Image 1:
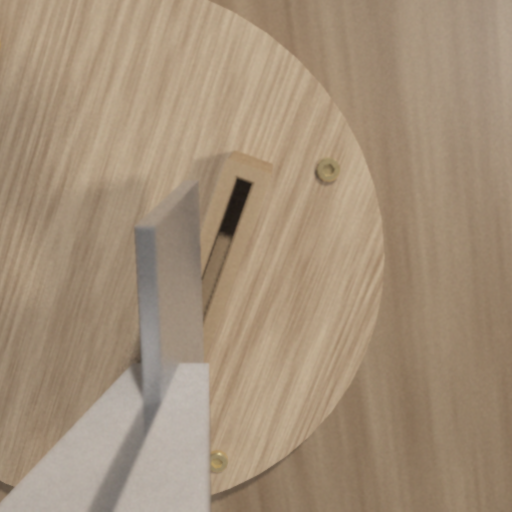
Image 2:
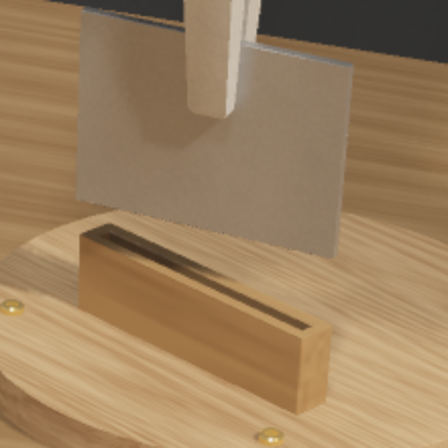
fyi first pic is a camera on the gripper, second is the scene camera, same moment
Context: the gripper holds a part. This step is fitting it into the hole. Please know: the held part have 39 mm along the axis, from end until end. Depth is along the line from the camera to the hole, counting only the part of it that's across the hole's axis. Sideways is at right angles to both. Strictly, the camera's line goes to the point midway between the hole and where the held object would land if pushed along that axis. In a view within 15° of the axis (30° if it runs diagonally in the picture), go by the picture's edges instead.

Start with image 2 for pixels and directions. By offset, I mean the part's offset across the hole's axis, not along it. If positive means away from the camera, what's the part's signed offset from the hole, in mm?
-1.4 mm

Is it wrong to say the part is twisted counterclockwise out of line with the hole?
No

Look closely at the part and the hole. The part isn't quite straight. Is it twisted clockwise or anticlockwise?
anticlockwise
